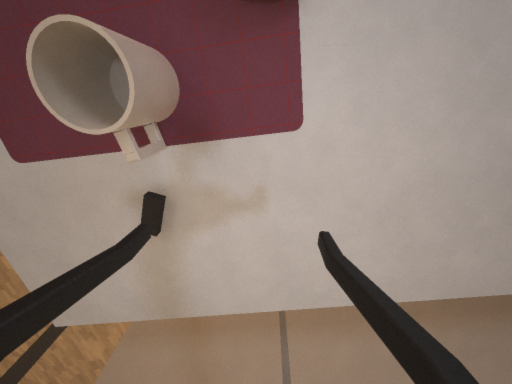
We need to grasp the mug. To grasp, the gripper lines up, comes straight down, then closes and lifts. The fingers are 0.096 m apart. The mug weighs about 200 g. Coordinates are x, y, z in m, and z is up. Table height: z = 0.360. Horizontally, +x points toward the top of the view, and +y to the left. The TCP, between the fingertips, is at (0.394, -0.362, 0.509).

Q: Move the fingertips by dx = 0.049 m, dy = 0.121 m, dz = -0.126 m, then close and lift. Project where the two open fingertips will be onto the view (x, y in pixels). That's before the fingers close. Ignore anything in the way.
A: (86, 120) and (177, 122)

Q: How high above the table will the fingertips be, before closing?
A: 0.023 m

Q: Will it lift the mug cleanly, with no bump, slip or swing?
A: Yes.

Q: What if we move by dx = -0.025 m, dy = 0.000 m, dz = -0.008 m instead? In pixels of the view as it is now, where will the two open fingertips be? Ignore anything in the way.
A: (162, 257) and (311, 264)

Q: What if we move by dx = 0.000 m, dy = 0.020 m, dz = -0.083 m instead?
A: (172, 181) and (276, 184)
